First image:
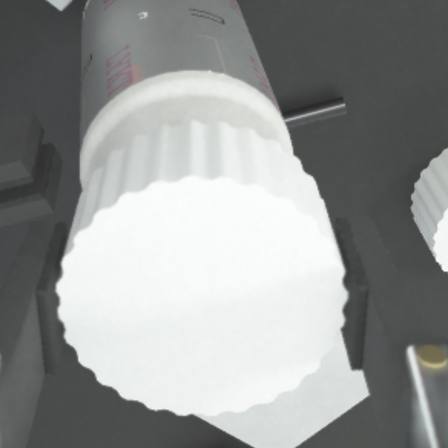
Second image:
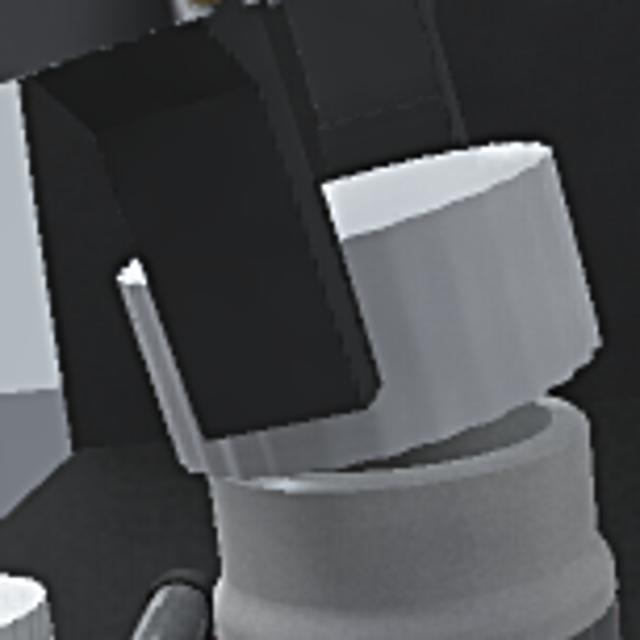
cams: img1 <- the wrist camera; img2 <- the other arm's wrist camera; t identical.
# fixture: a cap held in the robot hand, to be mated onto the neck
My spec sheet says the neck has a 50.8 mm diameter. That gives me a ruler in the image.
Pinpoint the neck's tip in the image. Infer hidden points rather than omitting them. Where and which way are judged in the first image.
(197, 222)

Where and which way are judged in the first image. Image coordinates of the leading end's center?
(200, 235)

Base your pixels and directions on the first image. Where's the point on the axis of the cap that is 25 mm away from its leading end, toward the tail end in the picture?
(201, 304)

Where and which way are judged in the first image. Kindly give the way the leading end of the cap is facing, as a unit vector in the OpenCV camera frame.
[0.00, -0.39, 0.92]

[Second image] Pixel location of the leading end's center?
(387, 390)

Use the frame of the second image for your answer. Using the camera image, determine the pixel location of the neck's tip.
(396, 430)

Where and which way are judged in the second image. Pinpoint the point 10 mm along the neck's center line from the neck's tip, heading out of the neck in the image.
(388, 356)

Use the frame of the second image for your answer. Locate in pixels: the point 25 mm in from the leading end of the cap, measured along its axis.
(333, 209)

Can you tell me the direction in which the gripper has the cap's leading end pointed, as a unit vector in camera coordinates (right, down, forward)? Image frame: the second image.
[0.29, 0.91, 0.30]

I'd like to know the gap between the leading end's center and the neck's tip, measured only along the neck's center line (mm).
5.4 mm

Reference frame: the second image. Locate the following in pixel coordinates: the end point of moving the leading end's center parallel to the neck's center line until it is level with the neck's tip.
(392, 429)

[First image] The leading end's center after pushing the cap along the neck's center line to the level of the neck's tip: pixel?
(198, 220)

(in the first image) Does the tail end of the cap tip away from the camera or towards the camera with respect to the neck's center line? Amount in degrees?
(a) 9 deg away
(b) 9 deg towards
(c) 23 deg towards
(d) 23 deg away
b

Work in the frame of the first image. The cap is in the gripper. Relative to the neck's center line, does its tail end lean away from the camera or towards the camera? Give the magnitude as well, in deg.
Towards, 9 deg

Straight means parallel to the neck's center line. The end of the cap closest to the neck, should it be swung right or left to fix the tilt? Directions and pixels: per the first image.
It should be swung left.

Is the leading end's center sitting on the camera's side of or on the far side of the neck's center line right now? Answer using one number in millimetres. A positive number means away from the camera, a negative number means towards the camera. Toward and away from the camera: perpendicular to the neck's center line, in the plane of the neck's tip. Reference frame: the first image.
-0.6
